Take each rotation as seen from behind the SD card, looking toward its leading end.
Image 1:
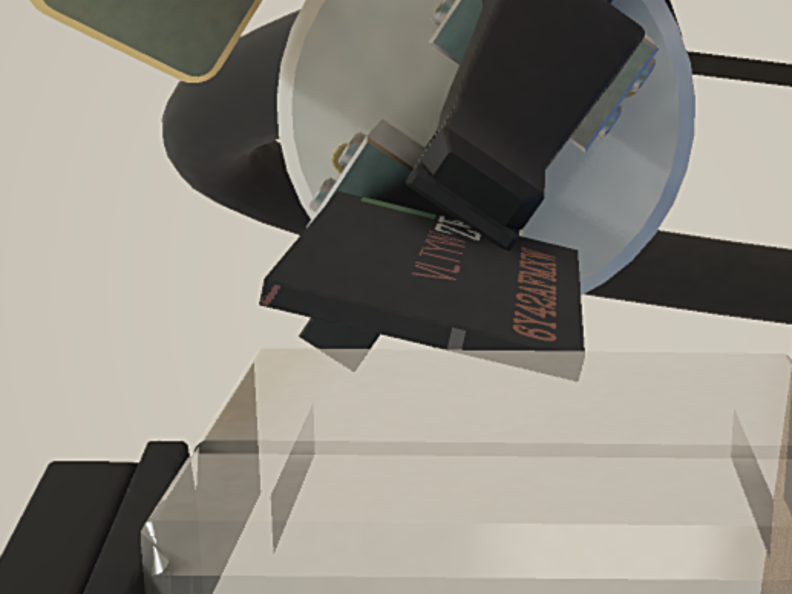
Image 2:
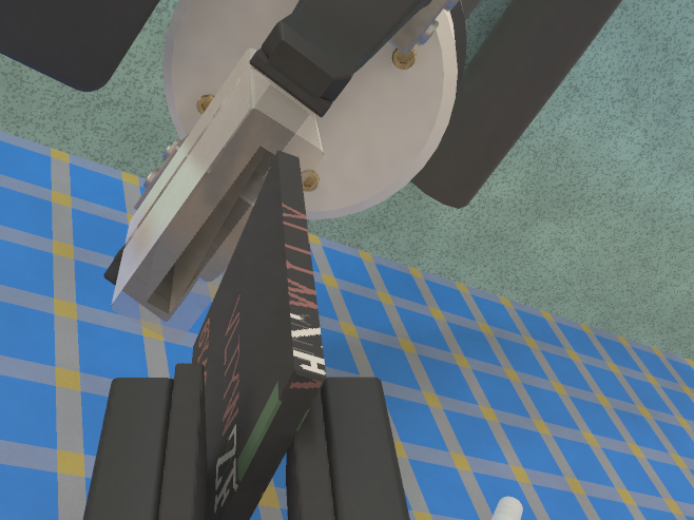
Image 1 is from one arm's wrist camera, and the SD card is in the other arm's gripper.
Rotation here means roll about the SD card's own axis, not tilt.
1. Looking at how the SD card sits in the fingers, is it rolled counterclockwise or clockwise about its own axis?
clockwise

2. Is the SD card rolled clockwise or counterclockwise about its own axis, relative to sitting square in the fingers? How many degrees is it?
clockwise, 20.7°
